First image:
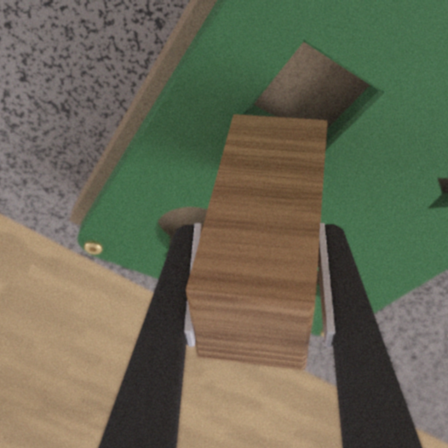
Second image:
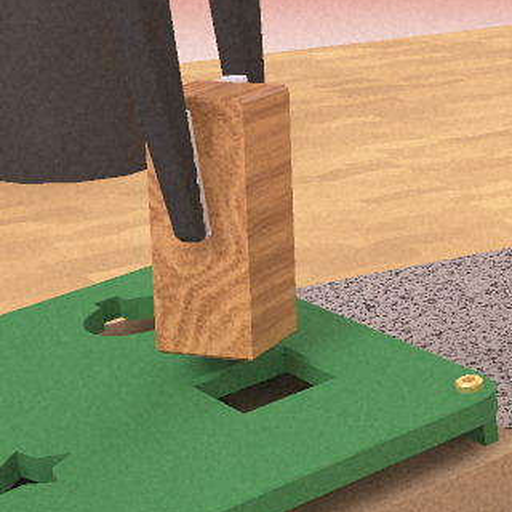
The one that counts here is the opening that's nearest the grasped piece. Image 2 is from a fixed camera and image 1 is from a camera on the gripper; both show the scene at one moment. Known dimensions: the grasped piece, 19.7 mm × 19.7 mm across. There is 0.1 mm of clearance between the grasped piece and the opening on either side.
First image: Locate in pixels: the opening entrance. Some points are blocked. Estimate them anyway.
(311, 104)
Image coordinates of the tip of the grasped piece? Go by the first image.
(278, 153)
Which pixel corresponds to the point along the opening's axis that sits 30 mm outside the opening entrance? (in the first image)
(321, 208)
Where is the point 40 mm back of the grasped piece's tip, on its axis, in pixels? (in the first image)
(256, 293)
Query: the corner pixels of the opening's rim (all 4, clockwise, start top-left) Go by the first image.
(303, 44), (379, 92), (318, 153), (247, 114)
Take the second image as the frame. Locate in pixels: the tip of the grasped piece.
(228, 343)
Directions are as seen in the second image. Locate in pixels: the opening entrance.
(264, 378)
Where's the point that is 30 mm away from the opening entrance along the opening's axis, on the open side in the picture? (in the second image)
(239, 226)
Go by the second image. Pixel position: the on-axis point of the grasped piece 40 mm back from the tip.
(219, 136)
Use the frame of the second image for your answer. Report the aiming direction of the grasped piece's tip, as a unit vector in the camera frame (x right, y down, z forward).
[0.00, 0.97, 0.23]
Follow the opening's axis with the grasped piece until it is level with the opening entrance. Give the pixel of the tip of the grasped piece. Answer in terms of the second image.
(231, 362)
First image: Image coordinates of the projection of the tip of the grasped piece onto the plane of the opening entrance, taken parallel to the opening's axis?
(278, 141)
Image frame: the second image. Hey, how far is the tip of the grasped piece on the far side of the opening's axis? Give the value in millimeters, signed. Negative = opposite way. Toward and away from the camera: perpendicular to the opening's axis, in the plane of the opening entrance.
11
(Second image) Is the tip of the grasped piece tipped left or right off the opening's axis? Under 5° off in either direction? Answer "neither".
left
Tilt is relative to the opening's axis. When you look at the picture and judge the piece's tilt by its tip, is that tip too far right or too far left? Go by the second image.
The tip is too far left.
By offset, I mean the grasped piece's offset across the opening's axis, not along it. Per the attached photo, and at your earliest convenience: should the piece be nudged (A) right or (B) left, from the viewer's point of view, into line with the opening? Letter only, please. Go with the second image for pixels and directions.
A
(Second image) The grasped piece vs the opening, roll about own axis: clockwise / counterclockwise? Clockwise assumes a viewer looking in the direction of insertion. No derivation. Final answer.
counterclockwise
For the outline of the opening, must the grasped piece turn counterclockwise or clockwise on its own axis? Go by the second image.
clockwise
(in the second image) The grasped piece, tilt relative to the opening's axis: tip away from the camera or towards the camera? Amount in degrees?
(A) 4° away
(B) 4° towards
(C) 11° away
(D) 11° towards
B
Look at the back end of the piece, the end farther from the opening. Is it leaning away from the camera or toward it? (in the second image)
Away
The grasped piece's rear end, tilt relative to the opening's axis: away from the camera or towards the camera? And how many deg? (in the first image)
towards, 5°
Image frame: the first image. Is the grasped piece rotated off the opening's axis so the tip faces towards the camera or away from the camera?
away
